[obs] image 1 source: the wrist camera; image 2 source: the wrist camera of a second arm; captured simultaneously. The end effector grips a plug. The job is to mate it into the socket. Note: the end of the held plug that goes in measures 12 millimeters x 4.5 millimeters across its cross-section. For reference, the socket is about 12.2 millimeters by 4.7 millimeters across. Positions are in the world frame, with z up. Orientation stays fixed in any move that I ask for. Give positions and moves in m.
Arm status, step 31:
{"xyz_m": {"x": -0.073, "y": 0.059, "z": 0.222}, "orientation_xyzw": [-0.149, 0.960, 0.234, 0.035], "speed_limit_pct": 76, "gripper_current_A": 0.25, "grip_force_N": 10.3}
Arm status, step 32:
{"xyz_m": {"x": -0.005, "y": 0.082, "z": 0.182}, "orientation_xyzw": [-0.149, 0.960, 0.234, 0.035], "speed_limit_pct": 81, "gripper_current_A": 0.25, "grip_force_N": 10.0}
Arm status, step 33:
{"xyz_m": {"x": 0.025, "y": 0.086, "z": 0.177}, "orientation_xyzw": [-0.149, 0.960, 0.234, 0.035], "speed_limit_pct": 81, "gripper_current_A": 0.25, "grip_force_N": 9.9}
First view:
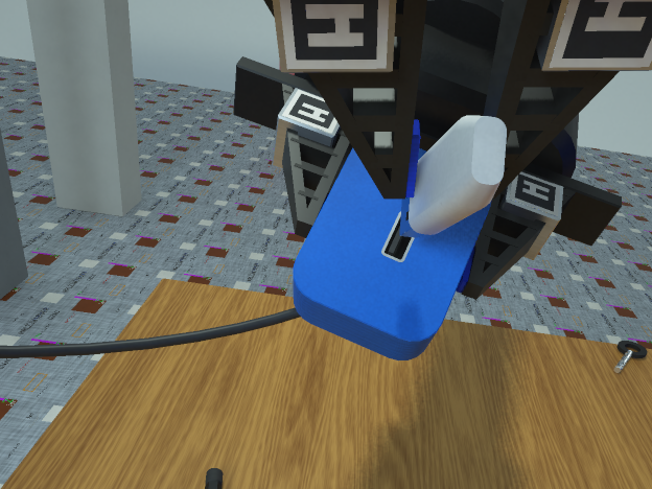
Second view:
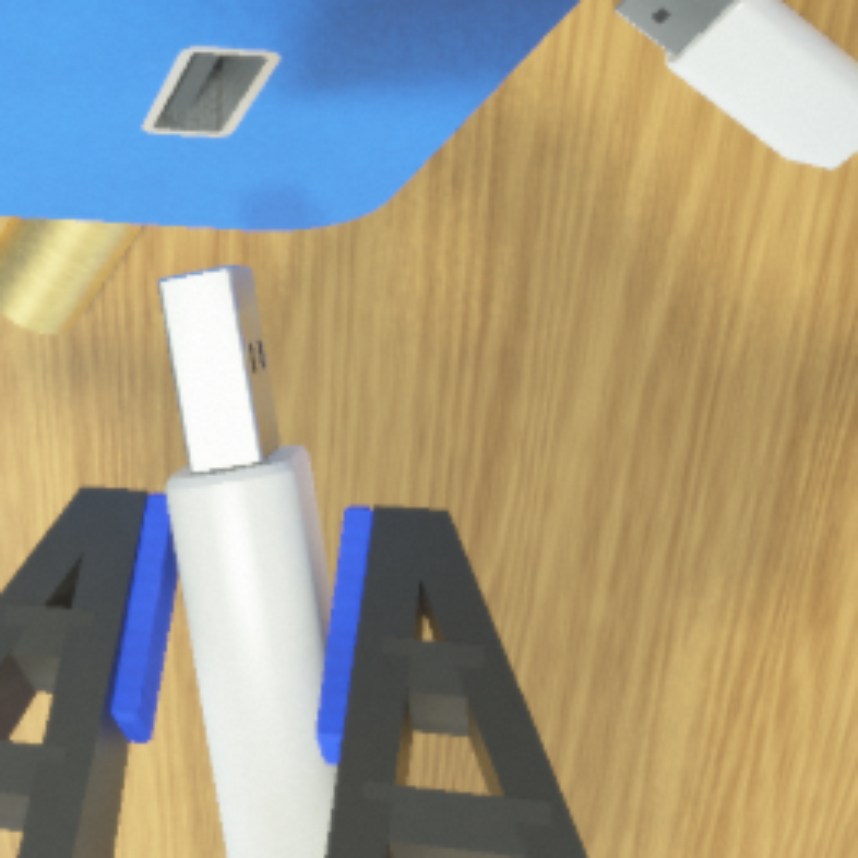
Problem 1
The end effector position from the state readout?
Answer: {"x": 0.025, "y": 0.086, "z": 0.177}
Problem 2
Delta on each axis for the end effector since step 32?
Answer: {"x": 0.030, "y": 0.004, "z": -0.005}
